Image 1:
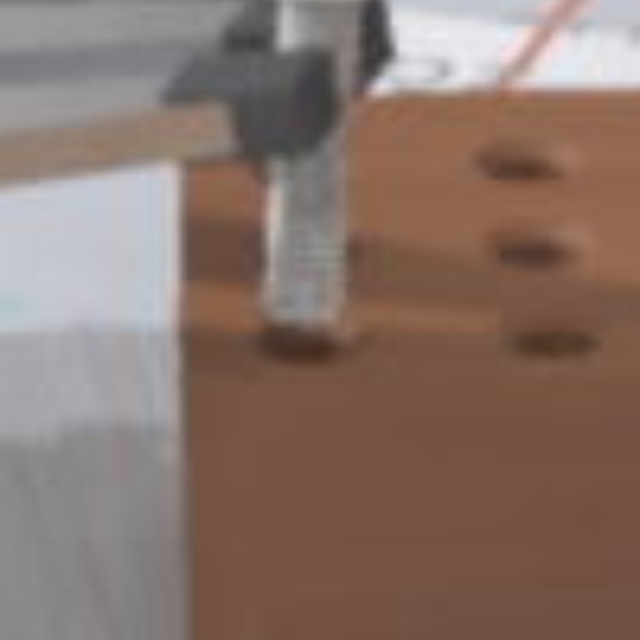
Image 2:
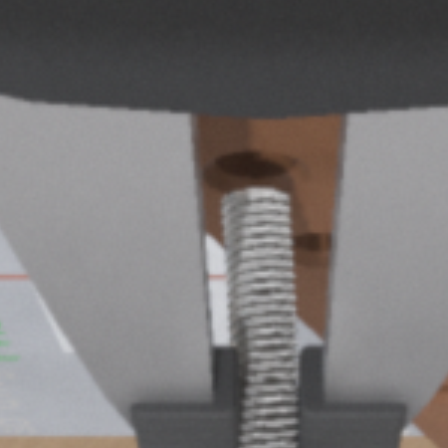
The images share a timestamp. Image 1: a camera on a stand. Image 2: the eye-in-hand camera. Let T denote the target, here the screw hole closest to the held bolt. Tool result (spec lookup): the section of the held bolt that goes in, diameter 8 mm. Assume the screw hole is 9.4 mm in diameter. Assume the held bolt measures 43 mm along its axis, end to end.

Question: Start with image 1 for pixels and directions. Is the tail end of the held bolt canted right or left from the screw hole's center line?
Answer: right

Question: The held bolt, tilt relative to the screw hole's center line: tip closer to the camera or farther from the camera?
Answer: closer

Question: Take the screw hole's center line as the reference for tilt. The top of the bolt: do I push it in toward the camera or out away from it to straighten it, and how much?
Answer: In toward the camera, 2.0 degrees
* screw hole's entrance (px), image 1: [310, 339]
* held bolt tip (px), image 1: [302, 309]
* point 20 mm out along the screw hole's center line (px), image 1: [307, 160]
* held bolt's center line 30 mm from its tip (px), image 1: [318, 35]
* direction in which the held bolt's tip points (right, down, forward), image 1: [-0.06, 0.94, 0.34]
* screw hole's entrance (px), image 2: [255, 175]
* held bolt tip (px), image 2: [255, 199]
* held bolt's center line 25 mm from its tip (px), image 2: [267, 416]
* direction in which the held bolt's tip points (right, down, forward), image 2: [-0.06, -0.99, 0.11]
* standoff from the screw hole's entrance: 3.3 mm
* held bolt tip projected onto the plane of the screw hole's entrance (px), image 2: [255, 172]
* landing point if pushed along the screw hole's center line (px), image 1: [303, 338]
